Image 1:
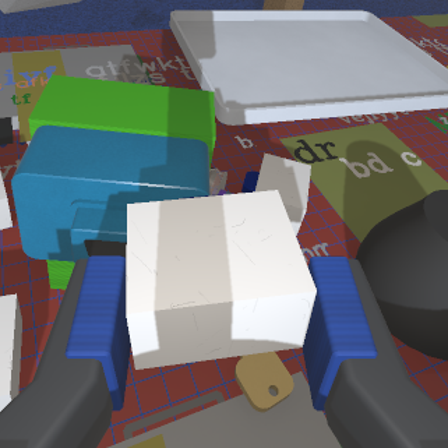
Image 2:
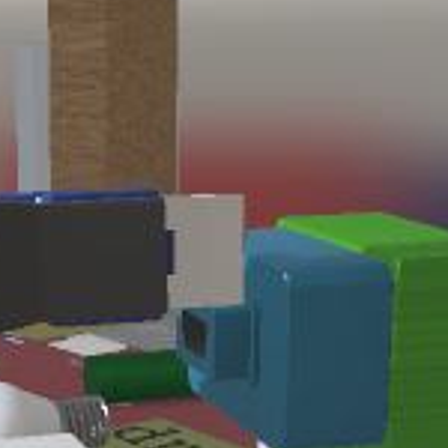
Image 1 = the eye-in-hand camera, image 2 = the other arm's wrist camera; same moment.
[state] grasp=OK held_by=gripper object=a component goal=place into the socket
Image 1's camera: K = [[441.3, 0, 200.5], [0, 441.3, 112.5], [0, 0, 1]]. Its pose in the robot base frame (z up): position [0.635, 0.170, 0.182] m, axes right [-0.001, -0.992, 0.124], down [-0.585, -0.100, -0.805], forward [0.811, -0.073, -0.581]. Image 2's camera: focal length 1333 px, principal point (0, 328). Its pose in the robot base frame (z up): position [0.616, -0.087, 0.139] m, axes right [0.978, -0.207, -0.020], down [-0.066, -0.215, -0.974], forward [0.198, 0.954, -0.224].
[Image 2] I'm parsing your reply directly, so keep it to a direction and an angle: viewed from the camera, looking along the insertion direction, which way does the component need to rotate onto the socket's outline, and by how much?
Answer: clockwise 7°
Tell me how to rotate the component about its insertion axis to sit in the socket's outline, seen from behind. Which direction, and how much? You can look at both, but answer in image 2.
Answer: Clockwise, 7 degrees
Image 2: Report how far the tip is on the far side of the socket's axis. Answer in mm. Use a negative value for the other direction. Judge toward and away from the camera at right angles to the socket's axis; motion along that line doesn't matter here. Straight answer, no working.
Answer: -27.4
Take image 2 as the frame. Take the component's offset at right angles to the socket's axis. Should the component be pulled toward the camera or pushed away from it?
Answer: pushed
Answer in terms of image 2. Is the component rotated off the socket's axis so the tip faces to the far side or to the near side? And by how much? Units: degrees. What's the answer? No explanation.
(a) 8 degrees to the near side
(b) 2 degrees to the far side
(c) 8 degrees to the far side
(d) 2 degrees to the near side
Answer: c
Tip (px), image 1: (199, 204)
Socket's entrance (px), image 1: (111, 250)
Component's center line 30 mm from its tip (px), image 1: (218, 310)
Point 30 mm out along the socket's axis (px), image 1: (91, 356)
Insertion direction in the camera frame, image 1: [0.00, -0.59, 0.81]
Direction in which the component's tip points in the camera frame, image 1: [-0.13, -0.56, 0.82]
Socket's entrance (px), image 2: (194, 334)
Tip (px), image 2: (230, 245)
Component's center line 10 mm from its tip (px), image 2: (185, 247)
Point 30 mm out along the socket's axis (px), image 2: (61, 343)
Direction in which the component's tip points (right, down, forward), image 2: [0.94, -0.05, 0.32]
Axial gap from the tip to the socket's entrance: 1.0 mm
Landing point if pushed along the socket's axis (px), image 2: (235, 245)
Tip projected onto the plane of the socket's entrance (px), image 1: (199, 202)
